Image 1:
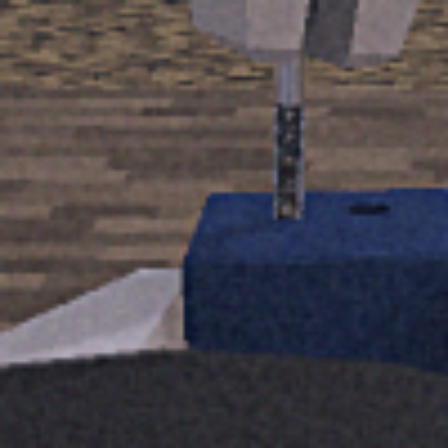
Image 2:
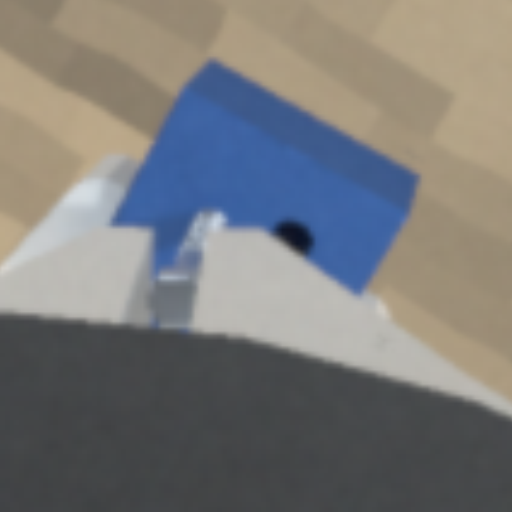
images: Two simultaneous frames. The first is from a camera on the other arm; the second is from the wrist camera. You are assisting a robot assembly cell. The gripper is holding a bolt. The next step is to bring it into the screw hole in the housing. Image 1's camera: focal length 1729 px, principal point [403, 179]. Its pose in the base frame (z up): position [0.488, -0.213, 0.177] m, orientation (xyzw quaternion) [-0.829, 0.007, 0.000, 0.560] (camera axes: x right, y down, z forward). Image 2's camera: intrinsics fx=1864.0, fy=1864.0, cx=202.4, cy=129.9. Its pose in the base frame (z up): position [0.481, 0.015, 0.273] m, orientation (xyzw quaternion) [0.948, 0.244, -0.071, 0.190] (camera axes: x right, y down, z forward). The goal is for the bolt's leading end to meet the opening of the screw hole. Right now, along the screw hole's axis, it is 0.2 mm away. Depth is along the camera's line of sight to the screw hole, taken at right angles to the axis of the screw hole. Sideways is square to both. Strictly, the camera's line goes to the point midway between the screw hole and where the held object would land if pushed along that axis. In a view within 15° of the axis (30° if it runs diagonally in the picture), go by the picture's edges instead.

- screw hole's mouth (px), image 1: [367, 209]
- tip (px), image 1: [287, 215]
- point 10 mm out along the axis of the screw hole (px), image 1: [364, 107]
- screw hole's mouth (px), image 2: [291, 241]
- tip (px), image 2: [210, 224]
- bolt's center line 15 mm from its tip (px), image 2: [185, 278]
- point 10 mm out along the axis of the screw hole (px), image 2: [276, 271]
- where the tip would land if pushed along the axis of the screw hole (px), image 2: [211, 223]
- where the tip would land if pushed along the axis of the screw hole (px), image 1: [287, 217]

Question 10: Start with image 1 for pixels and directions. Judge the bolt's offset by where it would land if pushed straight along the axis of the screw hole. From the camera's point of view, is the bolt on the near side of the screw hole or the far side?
The near side.

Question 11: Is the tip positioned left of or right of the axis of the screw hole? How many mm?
8 mm left

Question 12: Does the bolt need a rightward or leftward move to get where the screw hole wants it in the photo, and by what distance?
Rightward, 8 mm
